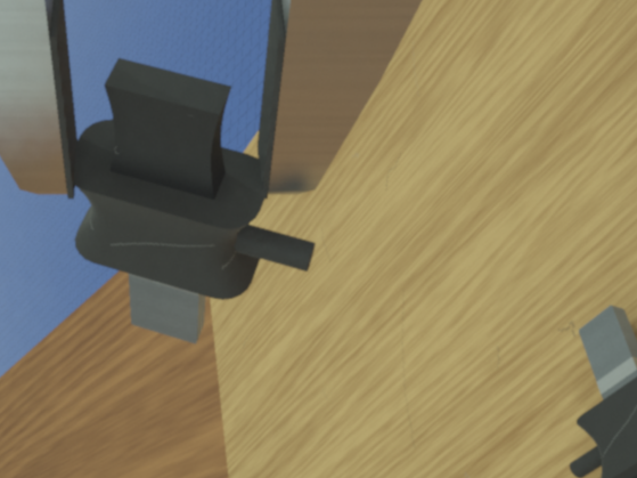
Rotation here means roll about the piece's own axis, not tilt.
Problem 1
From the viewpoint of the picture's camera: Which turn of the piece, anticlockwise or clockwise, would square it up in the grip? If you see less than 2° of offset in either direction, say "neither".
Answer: Anticlockwise
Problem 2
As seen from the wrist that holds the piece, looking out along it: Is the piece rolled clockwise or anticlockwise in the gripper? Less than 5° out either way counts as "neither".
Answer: Clockwise
